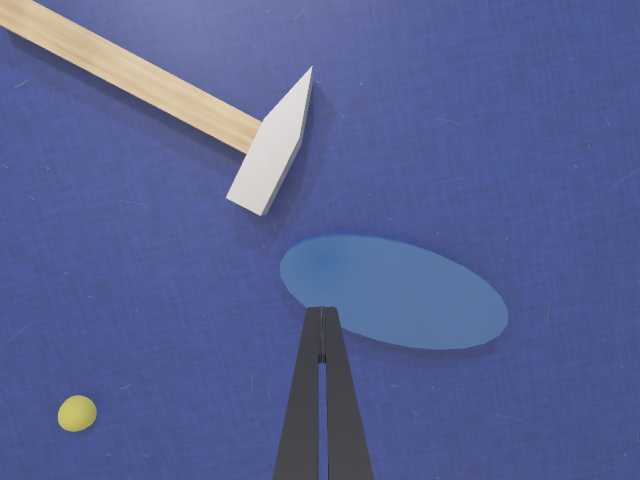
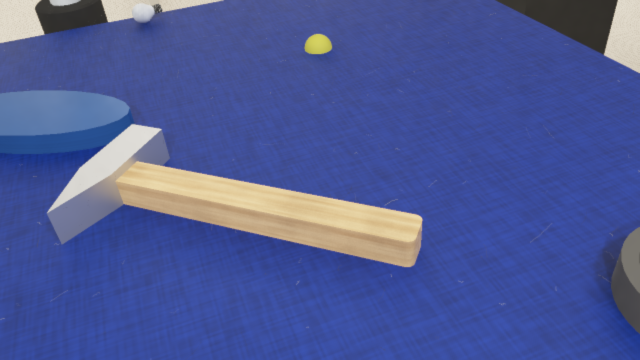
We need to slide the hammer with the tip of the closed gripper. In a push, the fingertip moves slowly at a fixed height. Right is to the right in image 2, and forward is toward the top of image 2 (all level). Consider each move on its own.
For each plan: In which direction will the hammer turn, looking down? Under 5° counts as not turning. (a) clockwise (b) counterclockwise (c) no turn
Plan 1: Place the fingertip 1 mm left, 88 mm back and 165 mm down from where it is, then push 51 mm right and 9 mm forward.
c
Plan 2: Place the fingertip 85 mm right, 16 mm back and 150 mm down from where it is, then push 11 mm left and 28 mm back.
c
